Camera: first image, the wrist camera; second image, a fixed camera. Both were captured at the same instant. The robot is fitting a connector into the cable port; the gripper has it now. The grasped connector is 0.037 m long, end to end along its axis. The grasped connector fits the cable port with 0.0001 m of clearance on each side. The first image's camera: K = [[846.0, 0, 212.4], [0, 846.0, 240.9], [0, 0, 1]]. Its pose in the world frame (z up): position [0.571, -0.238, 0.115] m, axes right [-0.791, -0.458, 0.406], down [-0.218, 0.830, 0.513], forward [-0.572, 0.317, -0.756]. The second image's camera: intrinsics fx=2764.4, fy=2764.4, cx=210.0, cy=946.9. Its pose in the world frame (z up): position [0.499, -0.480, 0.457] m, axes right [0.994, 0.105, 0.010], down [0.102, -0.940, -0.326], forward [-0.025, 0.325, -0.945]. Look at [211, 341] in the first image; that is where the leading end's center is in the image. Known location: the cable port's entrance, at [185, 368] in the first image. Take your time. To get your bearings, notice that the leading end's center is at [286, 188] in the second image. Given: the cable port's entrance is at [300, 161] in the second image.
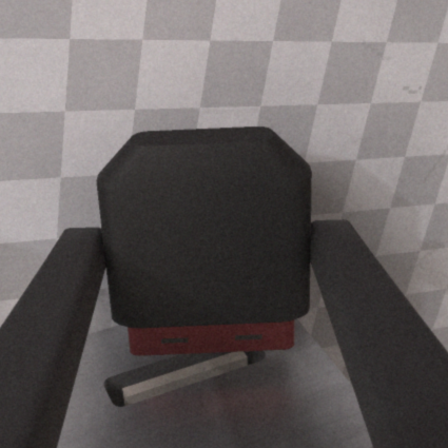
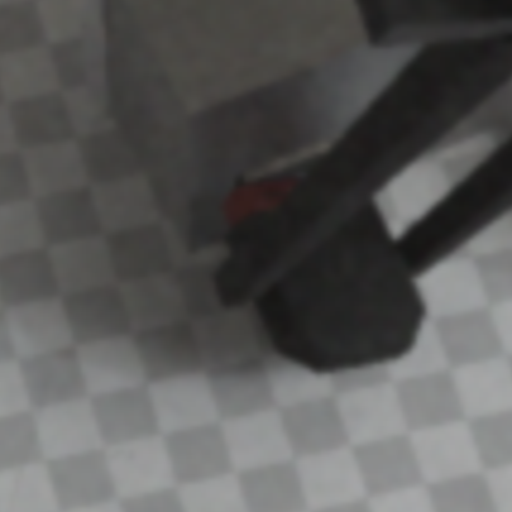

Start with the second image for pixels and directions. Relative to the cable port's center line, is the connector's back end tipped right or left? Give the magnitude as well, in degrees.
left, 5 degrees
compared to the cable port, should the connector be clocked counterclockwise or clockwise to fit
counterclockwise
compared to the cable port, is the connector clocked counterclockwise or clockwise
clockwise
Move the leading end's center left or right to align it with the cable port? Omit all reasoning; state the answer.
right
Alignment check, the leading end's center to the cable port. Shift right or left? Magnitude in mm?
right, 4.9 mm
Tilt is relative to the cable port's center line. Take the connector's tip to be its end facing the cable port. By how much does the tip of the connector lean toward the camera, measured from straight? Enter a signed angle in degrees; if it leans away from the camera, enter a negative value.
6°
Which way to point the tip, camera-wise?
Away from the camera.
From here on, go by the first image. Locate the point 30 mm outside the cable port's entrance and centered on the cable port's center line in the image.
[176, 220]
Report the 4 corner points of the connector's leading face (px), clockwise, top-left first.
[132, 332], [291, 325], [295, 350], [129, 357]
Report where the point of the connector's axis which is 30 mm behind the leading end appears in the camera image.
[204, 177]
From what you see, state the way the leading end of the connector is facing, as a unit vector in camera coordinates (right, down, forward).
[0.04, 0.89, 0.46]
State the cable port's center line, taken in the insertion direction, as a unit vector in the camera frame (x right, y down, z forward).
[0.03, 0.82, 0.57]
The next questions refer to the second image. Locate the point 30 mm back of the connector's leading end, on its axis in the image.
[351, 327]
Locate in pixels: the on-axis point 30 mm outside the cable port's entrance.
[373, 287]
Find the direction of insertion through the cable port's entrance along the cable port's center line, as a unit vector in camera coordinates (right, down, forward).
[-0.44, -0.85, 0.29]
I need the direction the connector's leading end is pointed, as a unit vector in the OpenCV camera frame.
[-0.39, -0.90, 0.18]
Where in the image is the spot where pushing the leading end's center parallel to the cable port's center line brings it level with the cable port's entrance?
[276, 172]
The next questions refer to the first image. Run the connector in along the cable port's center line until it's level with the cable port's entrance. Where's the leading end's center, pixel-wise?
[212, 359]
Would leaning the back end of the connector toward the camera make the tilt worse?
No
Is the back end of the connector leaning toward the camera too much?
No
